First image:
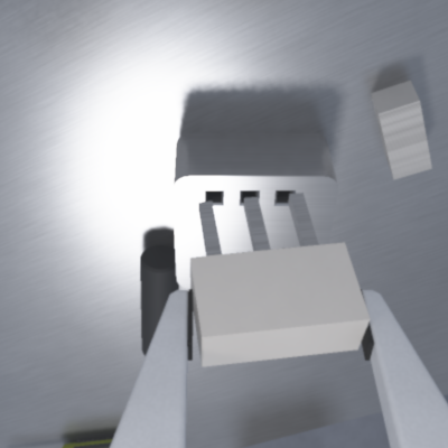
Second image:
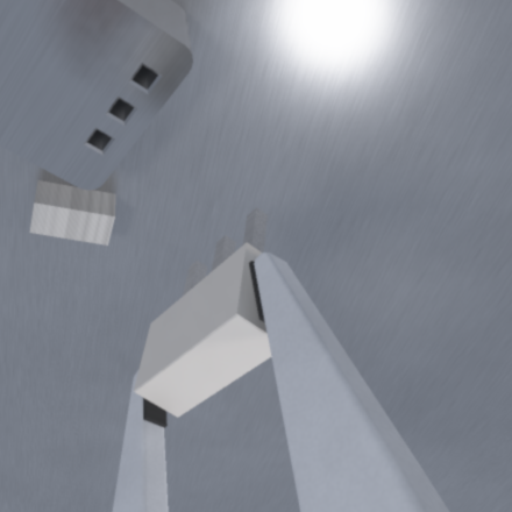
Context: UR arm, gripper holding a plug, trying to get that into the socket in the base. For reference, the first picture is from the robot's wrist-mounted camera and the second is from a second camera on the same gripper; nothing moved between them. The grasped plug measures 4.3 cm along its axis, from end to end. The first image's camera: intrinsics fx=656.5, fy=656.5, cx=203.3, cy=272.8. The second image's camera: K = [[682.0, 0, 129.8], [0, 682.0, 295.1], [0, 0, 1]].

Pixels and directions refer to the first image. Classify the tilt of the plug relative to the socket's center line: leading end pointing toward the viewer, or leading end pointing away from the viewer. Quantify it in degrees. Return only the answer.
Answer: 10° toward

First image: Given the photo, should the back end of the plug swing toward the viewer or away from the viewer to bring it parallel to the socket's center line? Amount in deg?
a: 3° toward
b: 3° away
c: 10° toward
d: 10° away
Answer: c

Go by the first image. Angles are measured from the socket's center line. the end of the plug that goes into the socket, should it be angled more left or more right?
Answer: right

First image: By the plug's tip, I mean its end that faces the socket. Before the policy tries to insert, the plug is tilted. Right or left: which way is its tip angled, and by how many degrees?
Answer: Left, 6 degrees

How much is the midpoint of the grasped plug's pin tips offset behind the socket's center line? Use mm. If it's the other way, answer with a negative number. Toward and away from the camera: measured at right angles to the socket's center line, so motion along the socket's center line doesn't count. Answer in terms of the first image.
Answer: -31.0

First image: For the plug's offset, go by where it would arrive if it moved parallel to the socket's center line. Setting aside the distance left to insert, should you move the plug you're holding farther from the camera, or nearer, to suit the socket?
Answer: Farther

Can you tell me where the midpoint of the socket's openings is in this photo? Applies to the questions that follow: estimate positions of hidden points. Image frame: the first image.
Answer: [249, 198]

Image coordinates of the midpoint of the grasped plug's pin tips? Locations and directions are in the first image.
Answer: [250, 202]

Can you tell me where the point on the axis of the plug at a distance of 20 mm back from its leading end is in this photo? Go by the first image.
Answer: [264, 262]

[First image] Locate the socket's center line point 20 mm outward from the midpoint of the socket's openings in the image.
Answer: [252, 237]

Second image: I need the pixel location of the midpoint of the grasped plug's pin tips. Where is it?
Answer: [226, 242]

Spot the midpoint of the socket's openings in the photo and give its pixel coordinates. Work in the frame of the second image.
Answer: [121, 111]

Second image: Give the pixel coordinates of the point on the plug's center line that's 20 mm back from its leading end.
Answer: [217, 296]

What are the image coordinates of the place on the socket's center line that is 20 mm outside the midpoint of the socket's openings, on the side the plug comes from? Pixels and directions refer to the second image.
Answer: [120, 149]

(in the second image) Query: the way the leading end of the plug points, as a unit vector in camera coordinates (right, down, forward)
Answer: [0.21, -0.70, 0.69]

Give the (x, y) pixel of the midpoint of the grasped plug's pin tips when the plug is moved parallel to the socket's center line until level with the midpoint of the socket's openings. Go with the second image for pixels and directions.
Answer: [212, 154]

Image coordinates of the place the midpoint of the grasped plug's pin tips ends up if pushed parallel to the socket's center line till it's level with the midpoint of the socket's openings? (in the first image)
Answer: [243, 118]
